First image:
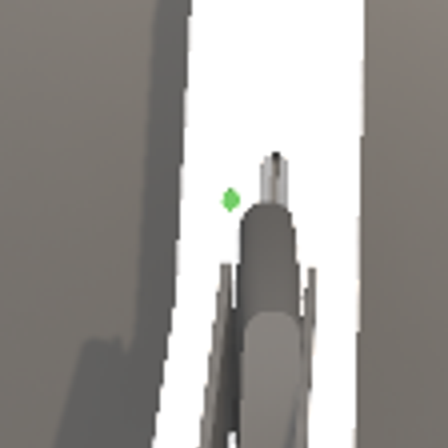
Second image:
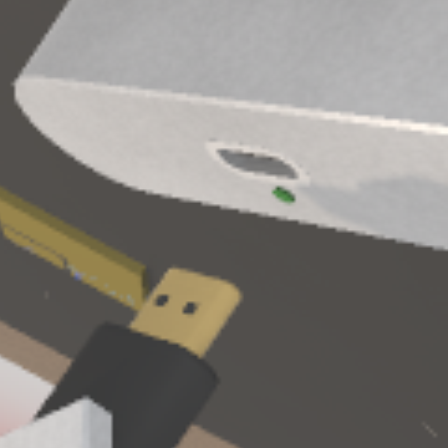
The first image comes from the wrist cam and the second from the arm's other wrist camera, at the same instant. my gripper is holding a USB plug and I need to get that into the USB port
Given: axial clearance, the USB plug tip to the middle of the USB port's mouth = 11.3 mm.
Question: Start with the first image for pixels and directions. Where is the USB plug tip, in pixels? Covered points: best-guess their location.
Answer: [263, 255]
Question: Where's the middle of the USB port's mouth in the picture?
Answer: [273, 200]
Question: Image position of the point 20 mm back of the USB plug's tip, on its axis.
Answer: [267, 339]
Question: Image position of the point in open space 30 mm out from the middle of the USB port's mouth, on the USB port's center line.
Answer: [262, 317]
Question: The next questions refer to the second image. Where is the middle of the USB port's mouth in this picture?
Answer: [257, 163]
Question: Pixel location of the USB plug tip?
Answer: [206, 280]
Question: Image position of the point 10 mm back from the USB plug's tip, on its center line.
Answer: [139, 379]
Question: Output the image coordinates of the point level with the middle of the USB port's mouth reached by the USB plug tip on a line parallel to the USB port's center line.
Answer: [273, 169]
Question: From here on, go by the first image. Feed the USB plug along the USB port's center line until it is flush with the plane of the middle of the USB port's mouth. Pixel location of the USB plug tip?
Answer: [267, 216]
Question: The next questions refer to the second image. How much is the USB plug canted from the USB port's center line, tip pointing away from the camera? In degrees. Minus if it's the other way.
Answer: 1
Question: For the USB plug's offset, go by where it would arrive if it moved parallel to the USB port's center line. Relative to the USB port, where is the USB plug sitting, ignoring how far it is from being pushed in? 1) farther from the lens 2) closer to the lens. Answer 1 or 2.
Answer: 2
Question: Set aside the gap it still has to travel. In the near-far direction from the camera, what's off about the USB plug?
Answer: It's too near the camera.
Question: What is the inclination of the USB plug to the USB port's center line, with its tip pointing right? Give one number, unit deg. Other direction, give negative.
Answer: 3
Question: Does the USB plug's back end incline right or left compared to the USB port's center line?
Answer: left
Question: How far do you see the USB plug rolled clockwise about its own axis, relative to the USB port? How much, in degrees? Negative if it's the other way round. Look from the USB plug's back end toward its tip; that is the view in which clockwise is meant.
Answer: 0
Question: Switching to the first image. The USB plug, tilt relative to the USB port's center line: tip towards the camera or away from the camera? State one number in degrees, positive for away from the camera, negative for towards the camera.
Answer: 1
